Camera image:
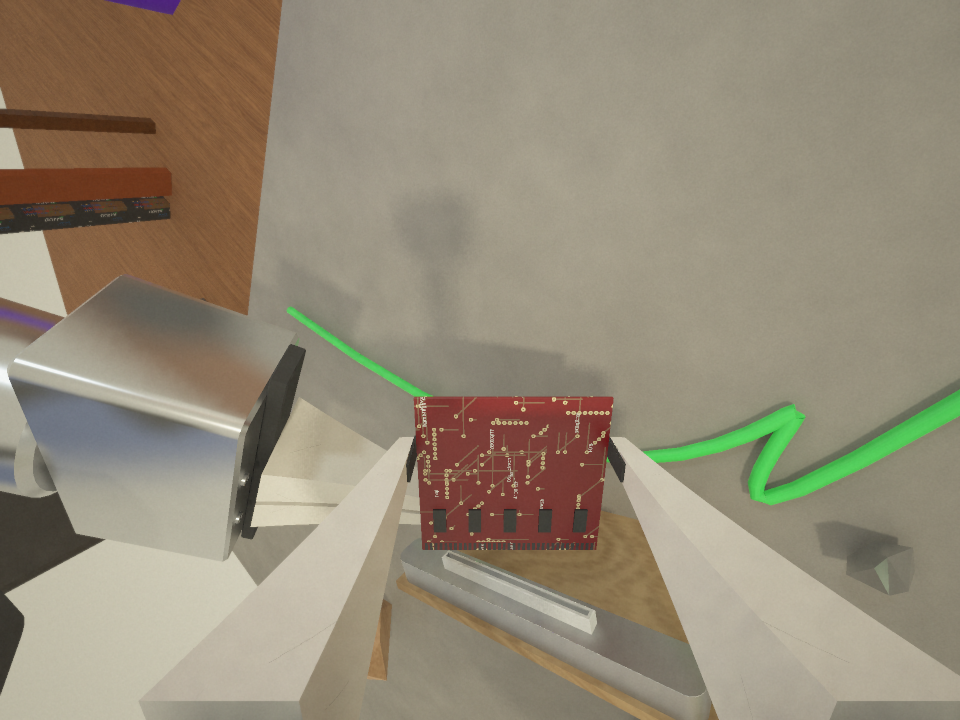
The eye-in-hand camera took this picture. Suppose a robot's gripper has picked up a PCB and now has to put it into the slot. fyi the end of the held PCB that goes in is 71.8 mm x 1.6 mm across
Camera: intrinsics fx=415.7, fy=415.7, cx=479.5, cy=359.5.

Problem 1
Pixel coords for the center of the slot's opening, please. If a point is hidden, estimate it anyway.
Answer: (509, 580)
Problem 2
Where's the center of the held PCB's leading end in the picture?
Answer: (509, 549)
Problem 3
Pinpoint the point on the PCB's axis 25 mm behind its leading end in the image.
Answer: (510, 498)
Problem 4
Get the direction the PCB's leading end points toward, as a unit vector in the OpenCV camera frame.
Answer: [0.00, 0.94, 0.33]
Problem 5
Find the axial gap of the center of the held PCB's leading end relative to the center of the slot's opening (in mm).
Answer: 18.7
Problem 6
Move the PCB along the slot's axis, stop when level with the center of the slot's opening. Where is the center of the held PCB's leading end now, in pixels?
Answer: (516, 584)
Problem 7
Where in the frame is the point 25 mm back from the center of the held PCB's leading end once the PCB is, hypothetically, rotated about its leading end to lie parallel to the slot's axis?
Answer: (497, 498)
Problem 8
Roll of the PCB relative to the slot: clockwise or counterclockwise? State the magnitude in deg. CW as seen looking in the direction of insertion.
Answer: 36.2° counterclockwise
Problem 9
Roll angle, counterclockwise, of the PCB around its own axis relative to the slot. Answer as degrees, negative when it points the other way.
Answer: 36.2
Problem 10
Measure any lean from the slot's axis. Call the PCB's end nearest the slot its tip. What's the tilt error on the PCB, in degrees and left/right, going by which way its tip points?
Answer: 11.2° left
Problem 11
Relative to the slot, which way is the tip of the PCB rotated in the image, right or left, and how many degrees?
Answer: Left, 11.2 degrees
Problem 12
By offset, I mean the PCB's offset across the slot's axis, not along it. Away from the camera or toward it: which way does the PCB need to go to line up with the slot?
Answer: away
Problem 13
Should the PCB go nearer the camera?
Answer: No
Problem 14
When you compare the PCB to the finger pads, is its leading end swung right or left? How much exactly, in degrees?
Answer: 0.0°
